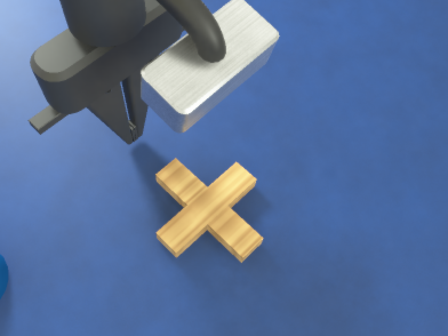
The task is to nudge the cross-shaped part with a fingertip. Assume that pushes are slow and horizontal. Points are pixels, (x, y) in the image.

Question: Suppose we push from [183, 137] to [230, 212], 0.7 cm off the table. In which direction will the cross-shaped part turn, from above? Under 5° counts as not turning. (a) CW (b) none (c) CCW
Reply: a
